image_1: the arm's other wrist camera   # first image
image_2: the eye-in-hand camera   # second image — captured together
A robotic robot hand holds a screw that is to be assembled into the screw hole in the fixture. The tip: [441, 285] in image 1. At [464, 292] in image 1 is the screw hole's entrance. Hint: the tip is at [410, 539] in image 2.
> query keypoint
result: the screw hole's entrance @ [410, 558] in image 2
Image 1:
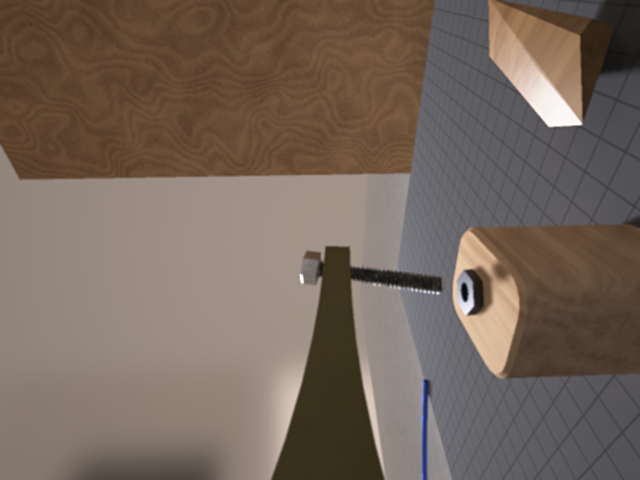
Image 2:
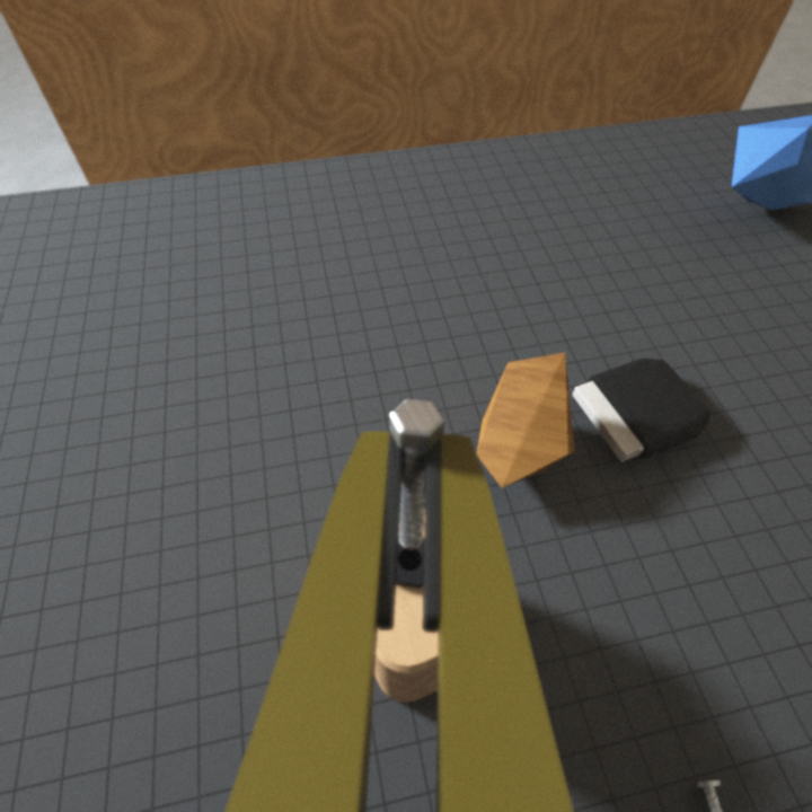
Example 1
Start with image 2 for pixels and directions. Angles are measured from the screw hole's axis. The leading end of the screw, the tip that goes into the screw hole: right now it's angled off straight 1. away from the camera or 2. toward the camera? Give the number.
2
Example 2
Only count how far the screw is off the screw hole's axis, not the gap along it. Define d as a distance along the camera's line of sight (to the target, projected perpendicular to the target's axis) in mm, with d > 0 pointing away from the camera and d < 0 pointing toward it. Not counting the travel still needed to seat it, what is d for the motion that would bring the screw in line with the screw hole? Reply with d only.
-2.3
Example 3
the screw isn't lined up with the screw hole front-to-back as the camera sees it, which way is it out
back, away from the camera
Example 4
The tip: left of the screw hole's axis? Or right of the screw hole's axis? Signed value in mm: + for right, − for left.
0.0
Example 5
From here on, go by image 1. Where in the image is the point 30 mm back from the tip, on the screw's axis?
[328, 270]
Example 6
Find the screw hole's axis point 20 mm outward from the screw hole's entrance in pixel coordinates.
[387, 294]
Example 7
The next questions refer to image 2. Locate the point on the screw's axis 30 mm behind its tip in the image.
[415, 443]
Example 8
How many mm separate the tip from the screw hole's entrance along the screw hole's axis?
5.4 mm
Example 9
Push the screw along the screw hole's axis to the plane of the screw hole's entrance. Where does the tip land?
[410, 548]
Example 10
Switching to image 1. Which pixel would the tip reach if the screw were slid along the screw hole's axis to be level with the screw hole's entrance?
[462, 284]
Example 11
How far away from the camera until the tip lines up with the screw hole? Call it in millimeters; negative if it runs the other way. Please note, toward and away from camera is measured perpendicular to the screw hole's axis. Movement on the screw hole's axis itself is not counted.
-1.2
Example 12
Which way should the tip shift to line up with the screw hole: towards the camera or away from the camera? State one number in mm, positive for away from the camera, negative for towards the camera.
-1.2
